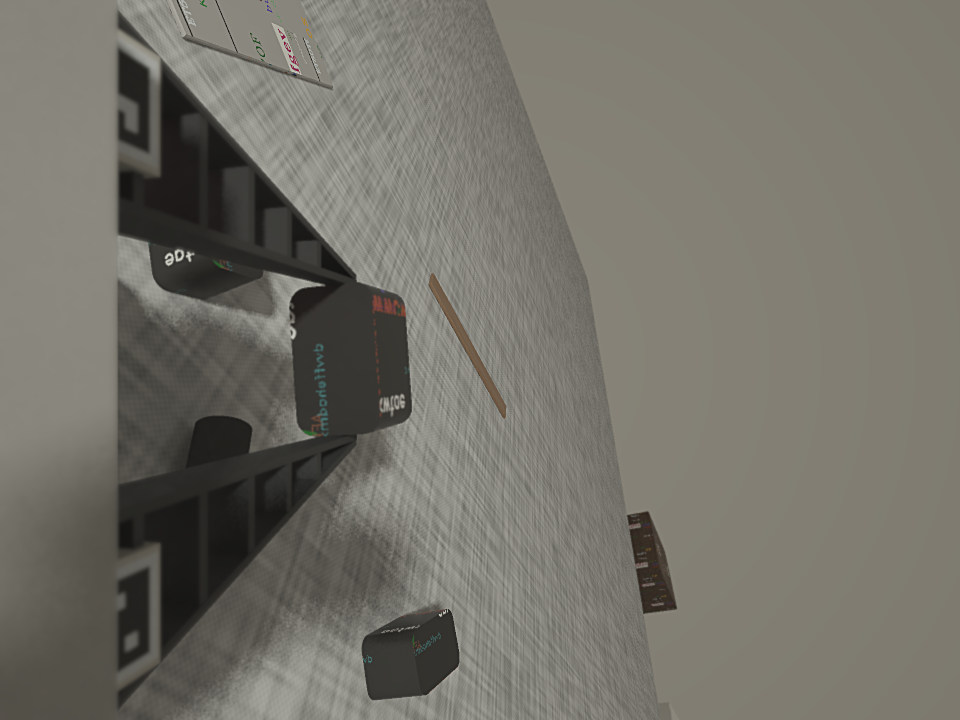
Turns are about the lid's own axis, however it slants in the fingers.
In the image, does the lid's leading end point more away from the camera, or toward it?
away
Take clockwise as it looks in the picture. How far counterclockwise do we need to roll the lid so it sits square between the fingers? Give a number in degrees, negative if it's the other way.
-4
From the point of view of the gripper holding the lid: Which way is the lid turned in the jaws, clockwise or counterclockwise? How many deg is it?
counterclockwise, 4°
